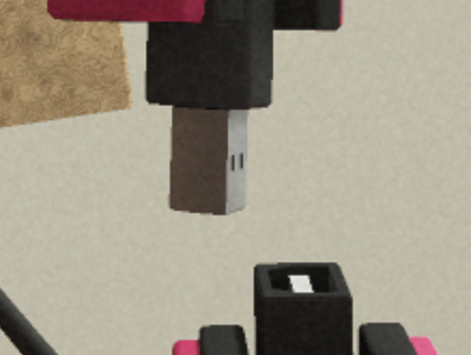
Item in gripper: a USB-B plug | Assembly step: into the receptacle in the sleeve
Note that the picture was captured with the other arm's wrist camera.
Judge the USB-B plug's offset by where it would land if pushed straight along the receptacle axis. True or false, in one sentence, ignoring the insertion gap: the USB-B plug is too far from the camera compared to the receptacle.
False, it is not too far from the camera.
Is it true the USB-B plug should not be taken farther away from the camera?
No
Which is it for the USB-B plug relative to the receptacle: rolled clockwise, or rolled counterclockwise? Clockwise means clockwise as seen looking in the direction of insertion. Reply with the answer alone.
Clockwise
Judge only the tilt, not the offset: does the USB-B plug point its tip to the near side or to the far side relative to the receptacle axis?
Near side
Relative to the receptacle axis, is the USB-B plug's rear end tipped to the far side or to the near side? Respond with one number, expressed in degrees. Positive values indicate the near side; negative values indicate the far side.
-12
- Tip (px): (206, 209)
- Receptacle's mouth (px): (301, 278)
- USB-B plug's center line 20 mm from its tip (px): (210, 37)
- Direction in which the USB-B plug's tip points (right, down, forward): [-0.04, 0.99, -0.15]
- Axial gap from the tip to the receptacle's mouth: 8.7 mm
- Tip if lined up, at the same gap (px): (300, 206)
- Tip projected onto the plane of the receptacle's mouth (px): (207, 282)
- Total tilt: 12 degrees
